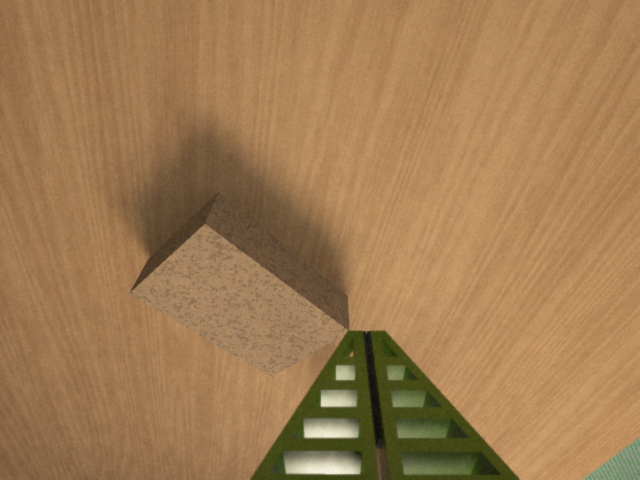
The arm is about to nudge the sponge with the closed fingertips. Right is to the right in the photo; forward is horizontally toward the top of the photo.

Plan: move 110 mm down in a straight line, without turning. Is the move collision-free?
No
